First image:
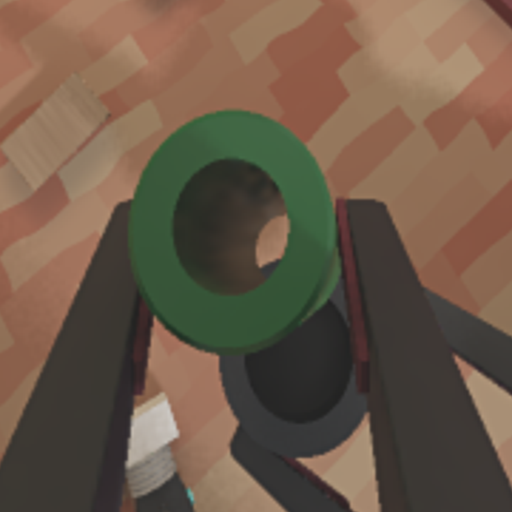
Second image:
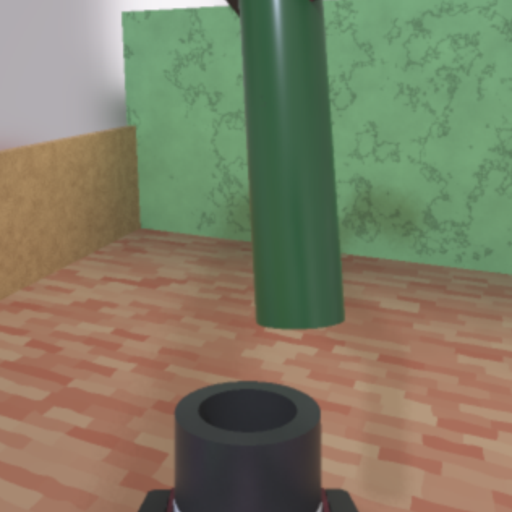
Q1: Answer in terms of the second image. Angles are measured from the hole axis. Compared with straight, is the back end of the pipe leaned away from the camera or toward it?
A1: Away from the camera
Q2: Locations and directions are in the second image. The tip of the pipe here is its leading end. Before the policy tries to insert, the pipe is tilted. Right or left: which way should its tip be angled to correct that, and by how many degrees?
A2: Left, 3 degrees
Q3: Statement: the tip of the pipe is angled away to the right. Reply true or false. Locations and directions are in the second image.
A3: true
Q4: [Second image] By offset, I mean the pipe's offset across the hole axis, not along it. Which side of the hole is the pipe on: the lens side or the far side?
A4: the far side
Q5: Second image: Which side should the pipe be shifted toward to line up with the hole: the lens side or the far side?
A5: the lens side
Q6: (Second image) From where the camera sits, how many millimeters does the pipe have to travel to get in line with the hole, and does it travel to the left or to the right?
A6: 14 mm, to the left
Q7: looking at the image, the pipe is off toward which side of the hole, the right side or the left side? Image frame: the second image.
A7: the right side
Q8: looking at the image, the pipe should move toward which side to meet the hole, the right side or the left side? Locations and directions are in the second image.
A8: the left side
